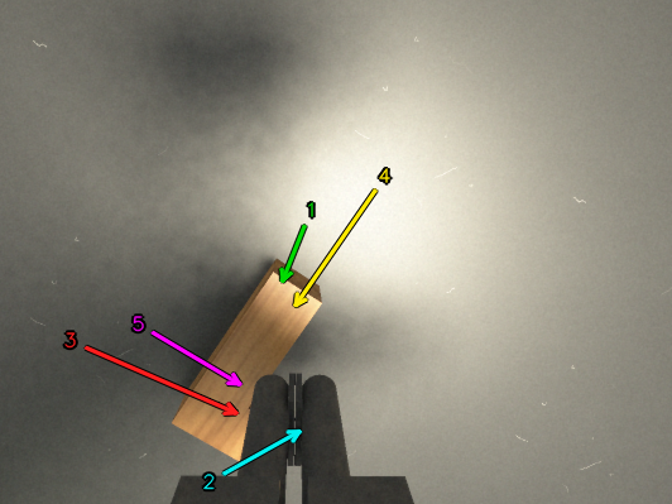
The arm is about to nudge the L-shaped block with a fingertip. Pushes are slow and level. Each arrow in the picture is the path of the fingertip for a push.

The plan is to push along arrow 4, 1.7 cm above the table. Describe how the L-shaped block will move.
It slides along with almost no turn.
